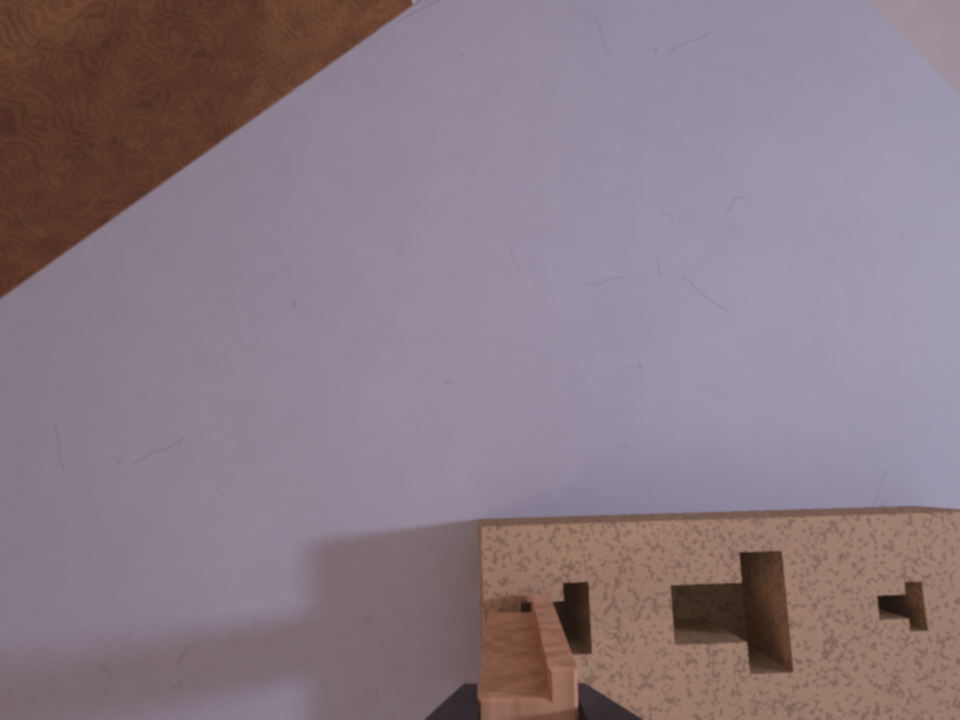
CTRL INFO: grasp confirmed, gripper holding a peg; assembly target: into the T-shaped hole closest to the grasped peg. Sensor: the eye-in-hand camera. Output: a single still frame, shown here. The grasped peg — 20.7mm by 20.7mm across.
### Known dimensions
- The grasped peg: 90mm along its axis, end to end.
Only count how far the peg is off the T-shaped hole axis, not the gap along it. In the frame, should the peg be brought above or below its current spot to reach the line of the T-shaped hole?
Above
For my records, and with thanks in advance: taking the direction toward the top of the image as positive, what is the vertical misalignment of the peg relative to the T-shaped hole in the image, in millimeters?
-1.4 mm
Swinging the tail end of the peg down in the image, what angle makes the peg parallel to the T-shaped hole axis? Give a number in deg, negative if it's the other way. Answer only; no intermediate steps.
0
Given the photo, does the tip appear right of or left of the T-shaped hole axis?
left
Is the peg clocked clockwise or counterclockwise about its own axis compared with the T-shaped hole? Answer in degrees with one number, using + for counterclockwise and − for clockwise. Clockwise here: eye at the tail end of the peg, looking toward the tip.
-1
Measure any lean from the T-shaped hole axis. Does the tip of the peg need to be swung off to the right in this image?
No.
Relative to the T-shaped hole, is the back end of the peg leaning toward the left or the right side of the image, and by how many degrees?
Toward the left side, 4 degrees
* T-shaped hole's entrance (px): (556, 619)
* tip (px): (518, 625)
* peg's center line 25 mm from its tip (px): (520, 643)
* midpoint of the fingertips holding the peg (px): (523, 693)
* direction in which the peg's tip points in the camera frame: [0.04, 0.17, 0.98]
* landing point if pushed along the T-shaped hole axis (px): (517, 623)
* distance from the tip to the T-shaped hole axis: 13.1 mm
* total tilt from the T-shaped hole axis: 4°
